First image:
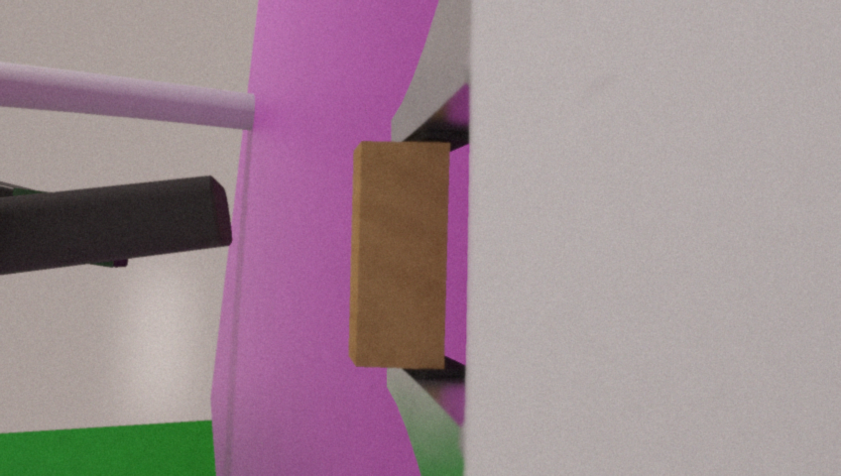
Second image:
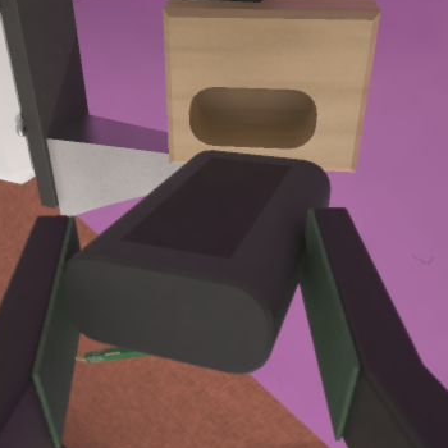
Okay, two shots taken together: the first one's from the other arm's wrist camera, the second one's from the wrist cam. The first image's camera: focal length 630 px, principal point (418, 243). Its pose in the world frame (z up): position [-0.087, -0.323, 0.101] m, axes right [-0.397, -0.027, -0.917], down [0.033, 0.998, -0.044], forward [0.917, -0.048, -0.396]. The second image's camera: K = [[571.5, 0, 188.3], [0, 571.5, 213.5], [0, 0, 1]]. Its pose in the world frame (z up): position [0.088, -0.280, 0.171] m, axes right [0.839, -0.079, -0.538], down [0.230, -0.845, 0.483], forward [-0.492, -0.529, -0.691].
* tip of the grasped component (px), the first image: (223, 212)
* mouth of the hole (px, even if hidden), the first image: (363, 223)
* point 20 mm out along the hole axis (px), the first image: (262, 221)
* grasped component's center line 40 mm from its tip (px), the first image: (3, 238)
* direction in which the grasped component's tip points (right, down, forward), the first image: [0.97, -0.13, 0.20]
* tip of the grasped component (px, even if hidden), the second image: (256, 186)
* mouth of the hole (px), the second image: (252, 118)
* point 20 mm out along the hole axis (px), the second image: (247, 158)
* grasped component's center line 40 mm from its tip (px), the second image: (177, 290)
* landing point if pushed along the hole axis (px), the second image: (261, 125)
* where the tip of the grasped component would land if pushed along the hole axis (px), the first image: (365, 216)
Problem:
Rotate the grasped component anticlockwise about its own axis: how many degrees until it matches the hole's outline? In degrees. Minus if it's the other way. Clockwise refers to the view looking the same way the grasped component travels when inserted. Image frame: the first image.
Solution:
-1
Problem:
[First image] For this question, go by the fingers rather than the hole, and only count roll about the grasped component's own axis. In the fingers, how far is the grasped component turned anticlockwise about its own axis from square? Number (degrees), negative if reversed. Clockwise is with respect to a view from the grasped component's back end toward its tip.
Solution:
-2
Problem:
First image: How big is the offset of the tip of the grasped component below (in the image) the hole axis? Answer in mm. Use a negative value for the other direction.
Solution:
-2
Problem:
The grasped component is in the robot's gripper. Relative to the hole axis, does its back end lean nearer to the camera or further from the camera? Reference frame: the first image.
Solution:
nearer
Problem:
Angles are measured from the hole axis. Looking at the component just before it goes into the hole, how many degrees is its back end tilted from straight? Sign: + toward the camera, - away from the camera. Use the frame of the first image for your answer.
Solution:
+13°
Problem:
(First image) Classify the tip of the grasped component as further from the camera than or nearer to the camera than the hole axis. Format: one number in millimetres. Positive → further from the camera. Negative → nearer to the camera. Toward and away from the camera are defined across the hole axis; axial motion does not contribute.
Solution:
2
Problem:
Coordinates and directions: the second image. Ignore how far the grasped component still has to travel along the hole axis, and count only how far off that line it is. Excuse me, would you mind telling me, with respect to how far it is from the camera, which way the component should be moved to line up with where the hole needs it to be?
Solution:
Nearer the camera
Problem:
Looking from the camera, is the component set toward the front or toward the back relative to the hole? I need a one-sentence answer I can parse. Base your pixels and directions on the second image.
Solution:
It is set toward the back.
